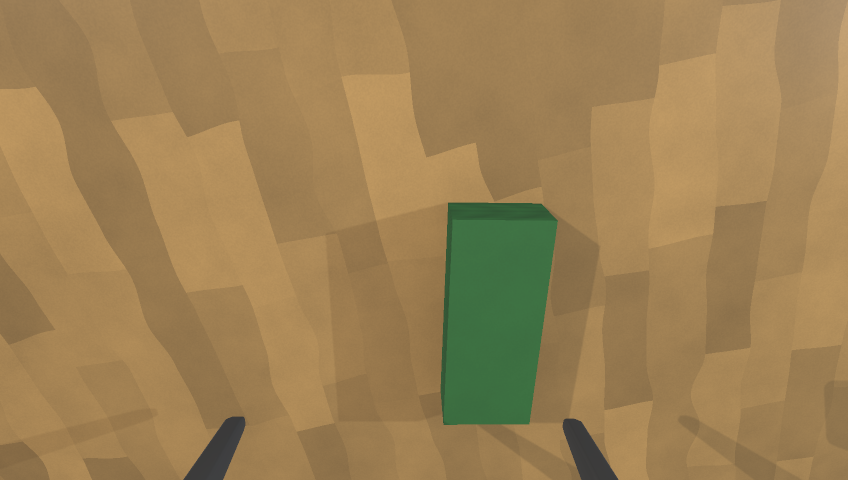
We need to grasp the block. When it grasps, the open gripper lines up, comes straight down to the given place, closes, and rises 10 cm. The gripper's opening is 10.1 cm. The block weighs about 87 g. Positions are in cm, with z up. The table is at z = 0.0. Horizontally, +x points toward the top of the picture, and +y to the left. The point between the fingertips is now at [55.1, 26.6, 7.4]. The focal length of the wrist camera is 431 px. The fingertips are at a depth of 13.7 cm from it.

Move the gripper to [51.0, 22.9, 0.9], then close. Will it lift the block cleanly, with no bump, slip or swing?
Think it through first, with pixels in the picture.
Open fingertips: [381, 385] and [584, 387]
Their height above the table: 0.9 cm
Way in: clear.
The fingers overlap it by 1.4 cm from their tips.
Width at the pads: 4.0 cm
Once gripped, the pads press on it head-on.
Weight: about 87 g
Center of mass: [490, 318], 4.1 cm horizontally from the middle of where it's gripped
The pads can hold that.
Answer: Yes.

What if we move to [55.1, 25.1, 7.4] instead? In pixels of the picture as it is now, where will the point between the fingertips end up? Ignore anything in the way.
[452, 421]

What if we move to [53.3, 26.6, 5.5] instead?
[406, 421]

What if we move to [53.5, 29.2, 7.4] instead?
[326, 461]

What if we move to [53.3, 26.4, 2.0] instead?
[412, 362]

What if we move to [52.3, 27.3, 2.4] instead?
[393, 386]

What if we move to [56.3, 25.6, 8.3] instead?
[438, 417]

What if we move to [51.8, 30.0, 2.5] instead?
[331, 398]
